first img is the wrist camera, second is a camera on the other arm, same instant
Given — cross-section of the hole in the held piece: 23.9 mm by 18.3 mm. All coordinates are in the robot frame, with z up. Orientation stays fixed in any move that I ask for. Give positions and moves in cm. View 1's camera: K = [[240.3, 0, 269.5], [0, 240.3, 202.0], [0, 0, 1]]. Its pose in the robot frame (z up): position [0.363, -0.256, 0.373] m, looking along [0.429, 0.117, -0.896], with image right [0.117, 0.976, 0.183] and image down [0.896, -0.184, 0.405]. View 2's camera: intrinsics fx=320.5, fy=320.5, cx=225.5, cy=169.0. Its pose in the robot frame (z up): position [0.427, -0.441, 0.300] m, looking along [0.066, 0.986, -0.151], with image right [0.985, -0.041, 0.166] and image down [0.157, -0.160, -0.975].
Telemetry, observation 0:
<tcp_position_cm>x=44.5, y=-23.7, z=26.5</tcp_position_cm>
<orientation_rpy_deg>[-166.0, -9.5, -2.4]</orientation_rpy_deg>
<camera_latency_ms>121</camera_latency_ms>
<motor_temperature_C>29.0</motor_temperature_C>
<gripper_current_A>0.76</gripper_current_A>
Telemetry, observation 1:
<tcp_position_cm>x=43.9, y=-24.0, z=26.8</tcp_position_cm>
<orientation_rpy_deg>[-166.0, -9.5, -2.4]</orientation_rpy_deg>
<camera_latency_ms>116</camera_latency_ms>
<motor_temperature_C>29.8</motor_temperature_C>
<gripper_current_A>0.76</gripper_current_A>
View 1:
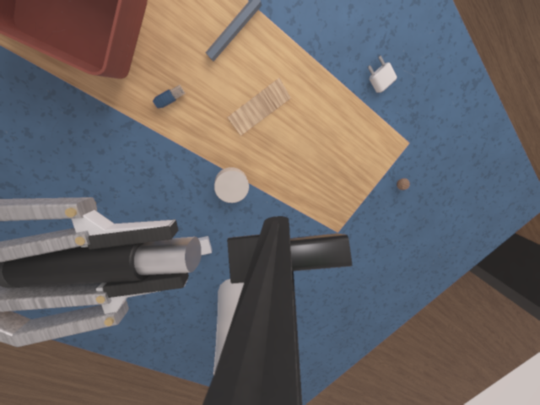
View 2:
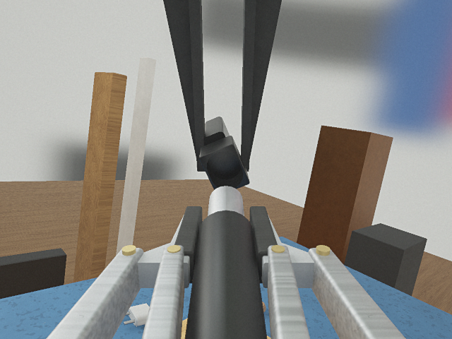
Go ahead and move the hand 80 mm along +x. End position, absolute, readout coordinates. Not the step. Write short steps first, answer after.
Now at x=43.9, y=-24.0, z=26.8
Move by x=8.0, y=0.0, z=0.0
x: 43.9 + 8.0 = 51.9
y: -24.0 + 0.0 = -24.0
z: 26.8 + 0.0 = 26.8
Final answer: x=51.9, y=-24.0, z=26.8
